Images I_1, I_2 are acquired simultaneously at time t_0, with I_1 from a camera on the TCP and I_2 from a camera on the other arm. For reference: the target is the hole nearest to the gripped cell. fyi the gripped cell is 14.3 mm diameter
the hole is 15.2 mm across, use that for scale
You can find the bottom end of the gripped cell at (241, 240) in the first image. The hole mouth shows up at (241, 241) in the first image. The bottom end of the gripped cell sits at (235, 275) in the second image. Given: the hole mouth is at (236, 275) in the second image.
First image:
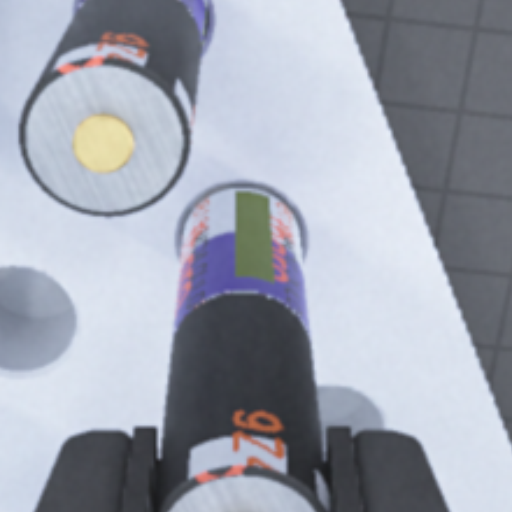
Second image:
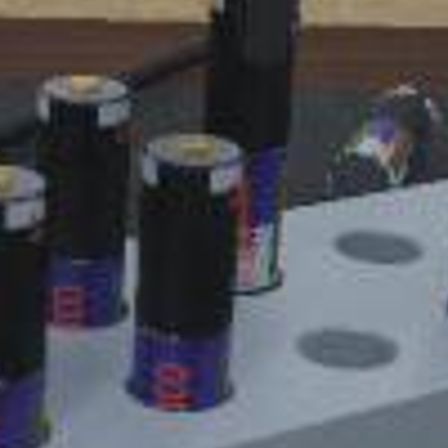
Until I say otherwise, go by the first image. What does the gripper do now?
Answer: It's lined up and straight, so guide it straight in.
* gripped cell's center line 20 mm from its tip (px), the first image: (241, 330)
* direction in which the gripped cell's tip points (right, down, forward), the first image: [0.00, -0.28, 0.96]
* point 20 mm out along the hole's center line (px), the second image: (244, 164)
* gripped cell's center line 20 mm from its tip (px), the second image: (243, 163)
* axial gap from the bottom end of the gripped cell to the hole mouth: 0 mm
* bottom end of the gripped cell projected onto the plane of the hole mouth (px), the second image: (234, 275)
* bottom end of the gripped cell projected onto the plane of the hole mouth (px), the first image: (241, 239)
